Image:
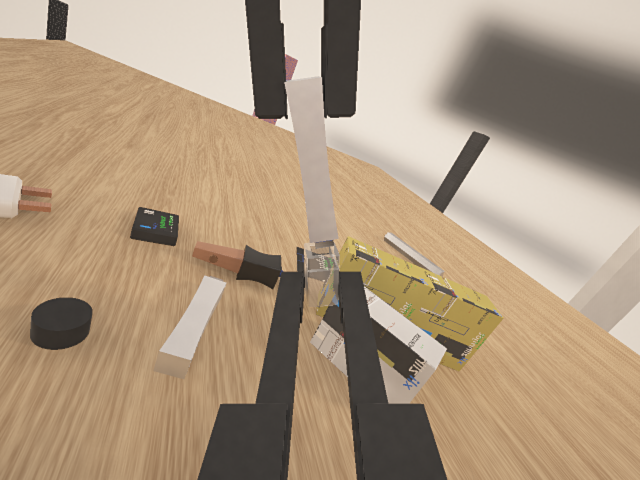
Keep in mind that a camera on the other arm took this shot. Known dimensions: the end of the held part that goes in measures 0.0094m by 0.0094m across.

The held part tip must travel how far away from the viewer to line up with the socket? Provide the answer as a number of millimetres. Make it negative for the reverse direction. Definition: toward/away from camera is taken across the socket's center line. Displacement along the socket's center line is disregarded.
-0.2
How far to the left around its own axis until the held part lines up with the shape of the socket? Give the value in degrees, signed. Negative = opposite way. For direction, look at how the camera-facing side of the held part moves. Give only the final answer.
-4
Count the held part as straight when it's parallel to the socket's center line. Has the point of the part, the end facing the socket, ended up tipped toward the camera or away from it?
Away from it
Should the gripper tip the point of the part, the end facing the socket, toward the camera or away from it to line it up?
Toward the camera
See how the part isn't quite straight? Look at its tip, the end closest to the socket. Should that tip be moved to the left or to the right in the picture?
Left
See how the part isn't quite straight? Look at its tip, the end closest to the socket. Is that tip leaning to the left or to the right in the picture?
Right
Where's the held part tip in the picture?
[323, 243]
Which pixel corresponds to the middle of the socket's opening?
[321, 249]
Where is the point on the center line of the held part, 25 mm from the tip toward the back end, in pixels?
[317, 197]
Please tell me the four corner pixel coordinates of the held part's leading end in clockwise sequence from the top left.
[314, 240], [331, 237], [333, 246], [316, 248]
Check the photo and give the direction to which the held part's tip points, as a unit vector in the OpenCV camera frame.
[0.12, 0.86, 0.49]
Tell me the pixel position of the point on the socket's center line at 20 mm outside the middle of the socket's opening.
[321, 213]
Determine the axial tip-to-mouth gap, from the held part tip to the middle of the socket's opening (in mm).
3.6
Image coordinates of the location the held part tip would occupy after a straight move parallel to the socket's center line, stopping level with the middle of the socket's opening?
[323, 249]
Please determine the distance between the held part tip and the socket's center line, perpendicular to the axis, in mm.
1.4
